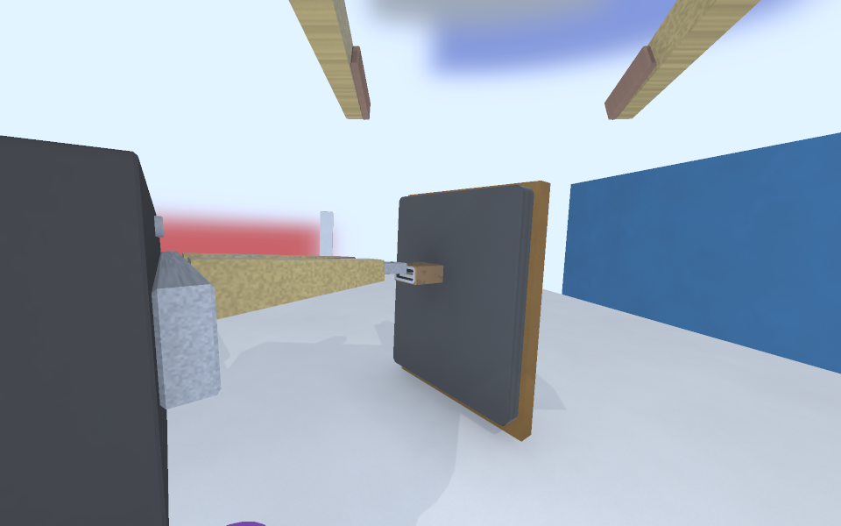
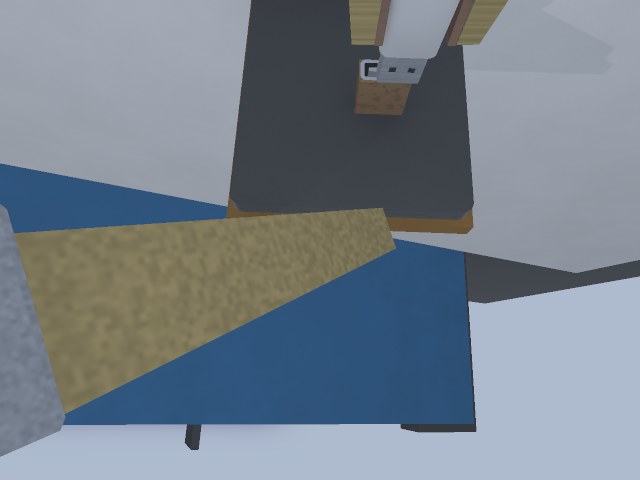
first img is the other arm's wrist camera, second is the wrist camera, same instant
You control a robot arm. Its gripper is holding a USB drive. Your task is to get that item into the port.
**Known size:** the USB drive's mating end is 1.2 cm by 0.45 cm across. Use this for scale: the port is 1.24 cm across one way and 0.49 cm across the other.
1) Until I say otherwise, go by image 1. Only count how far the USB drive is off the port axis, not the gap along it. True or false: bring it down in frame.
True
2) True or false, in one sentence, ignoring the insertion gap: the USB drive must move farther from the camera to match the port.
False, it must not move farther from the camera.
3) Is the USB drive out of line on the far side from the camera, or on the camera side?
On the far side from the camera, 2.8 mm.
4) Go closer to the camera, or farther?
Closer.
